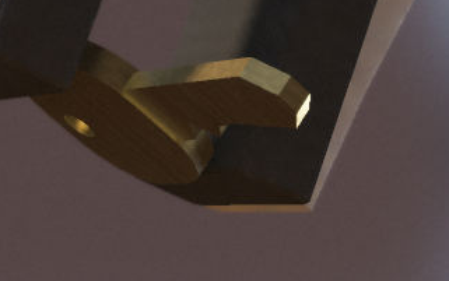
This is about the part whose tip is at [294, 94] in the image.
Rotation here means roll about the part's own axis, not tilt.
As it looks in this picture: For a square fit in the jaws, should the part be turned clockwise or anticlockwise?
Anticlockwise
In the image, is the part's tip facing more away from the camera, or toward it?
Toward
